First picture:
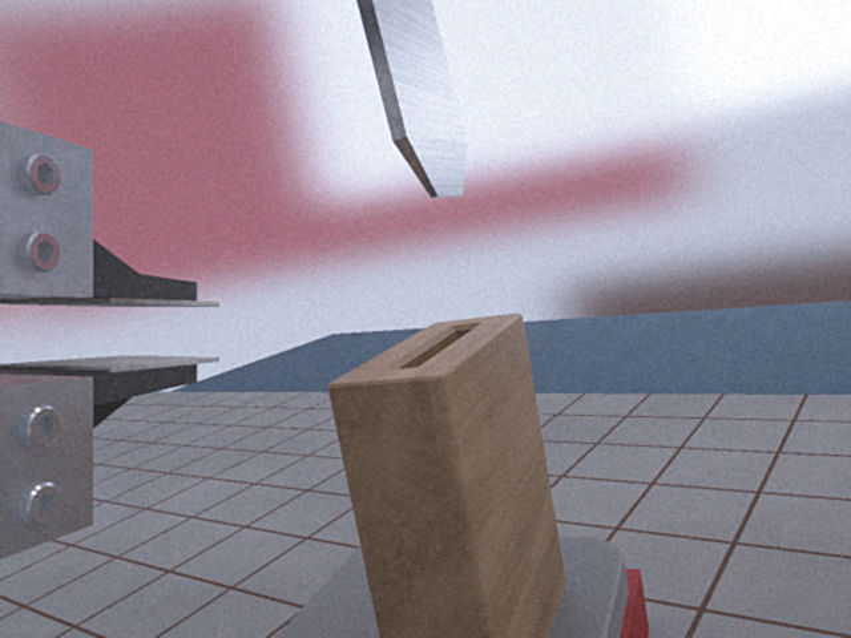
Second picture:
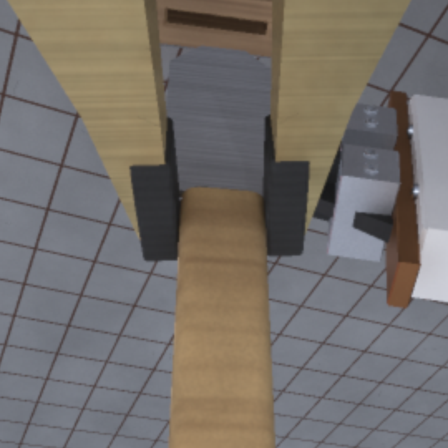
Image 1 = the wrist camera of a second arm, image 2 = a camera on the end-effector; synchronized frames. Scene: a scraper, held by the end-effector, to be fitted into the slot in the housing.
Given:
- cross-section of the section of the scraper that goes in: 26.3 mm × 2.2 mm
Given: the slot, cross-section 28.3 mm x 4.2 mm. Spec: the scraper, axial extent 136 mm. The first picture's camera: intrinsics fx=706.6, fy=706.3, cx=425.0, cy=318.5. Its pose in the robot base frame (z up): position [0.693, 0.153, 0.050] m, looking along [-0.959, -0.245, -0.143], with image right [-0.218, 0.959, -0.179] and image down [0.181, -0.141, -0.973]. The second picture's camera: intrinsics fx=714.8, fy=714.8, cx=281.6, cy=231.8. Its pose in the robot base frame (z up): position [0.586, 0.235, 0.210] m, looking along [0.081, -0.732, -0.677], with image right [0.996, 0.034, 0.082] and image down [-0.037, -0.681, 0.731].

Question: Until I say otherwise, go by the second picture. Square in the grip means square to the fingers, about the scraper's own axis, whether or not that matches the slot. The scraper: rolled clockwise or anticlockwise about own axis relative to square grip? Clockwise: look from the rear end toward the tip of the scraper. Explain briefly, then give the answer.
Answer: Across its tip, its midline runs from (201, 47) to (245, 52)
Square in the fingers, that would run from (201, 49) to (245, 50)
So it's rolled about 8° clockwise
=> Clockwise
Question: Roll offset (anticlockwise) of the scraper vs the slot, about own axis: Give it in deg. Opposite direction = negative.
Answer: 1
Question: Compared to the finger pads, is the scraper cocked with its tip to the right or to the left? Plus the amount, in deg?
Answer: Right, 2°
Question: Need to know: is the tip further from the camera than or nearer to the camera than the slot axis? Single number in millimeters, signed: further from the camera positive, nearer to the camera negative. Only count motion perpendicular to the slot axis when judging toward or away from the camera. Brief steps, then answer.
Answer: The second picture: tip at (223, 50), slot at (217, 24)
The first picture: tip at (447, 196), slot at (437, 343)
Let g be the gap along the axis, d the offset away from the second picture's camera, and s the offset to the right in the second picture
s ≈ 1.1 mm
In the second picture it looks 6.3 mm out along the axis: 0.51 g + 0.86 d = 6.3
In the first picture it looks 21.4 mm out along the axis: 0.98 g + 0.04 d - 0.18 s = 21.4
Solving: g = 22.3 mm, d = -5.9 mm
=> -5.9
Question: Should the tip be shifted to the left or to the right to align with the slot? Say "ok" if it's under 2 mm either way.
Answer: ok
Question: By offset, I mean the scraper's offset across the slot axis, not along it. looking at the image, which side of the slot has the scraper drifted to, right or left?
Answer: right
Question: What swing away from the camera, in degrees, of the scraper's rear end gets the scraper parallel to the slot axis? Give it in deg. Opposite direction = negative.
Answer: -5
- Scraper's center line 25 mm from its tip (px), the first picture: (405, 28)
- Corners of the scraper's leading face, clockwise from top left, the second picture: (201, 45), (245, 50), (244, 54), (200, 49)
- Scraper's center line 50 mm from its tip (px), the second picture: (222, 198)
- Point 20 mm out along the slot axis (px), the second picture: (219, 64)
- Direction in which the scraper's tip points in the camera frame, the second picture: [-0.05, -0.78, 0.62]
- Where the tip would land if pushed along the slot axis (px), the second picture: (221, 5)
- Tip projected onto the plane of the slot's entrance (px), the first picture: (472, 340)
